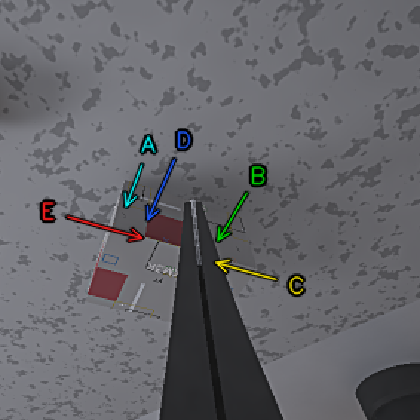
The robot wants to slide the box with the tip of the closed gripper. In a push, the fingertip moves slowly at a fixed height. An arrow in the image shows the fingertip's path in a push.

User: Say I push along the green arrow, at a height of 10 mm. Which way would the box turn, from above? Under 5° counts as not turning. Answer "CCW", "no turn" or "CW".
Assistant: CW
